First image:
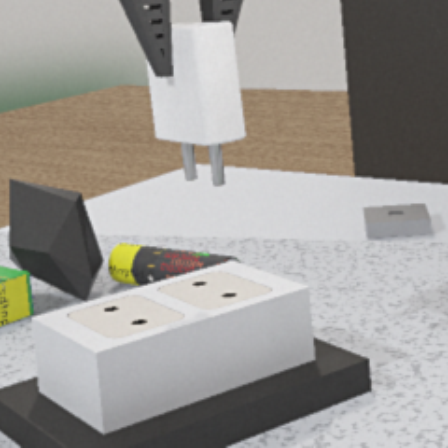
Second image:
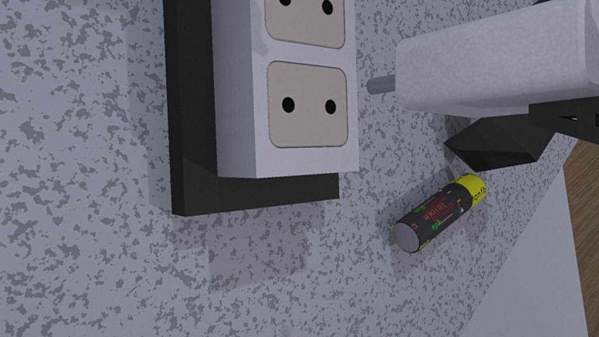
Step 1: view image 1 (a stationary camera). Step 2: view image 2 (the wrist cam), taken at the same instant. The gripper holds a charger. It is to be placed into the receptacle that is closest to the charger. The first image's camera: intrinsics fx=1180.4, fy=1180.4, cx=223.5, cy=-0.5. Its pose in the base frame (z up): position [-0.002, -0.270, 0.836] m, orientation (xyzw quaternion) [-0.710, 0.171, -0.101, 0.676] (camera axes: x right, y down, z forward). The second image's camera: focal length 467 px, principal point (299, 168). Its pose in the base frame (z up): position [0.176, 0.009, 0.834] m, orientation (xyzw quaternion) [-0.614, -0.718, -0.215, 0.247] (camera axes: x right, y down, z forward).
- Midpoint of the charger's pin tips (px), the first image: (205, 182)
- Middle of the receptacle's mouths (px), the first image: (214, 289)
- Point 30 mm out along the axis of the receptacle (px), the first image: (206, 204)
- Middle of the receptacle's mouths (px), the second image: (310, 105)
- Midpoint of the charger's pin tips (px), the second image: (392, 90)
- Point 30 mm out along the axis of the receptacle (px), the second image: (374, 95)
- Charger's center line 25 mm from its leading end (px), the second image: (475, 76)
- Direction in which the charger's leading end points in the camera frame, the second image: [-0.65, 0.01, 0.76]
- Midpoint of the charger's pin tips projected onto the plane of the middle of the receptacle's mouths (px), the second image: (307, 104)
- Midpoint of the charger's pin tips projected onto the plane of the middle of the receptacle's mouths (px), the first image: (214, 290)
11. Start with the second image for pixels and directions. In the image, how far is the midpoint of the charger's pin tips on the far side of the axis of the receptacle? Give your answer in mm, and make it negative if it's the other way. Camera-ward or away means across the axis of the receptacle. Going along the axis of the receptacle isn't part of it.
-1.2
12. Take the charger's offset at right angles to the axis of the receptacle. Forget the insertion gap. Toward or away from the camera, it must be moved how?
Away from the camera
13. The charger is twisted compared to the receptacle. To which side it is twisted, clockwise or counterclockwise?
Clockwise
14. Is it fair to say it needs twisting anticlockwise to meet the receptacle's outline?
Yes
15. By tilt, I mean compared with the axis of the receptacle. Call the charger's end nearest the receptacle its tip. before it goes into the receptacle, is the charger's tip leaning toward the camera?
yes
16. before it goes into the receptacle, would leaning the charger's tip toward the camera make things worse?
yes
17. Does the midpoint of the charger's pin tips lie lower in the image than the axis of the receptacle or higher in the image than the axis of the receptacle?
Higher
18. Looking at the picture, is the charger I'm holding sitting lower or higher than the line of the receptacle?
higher
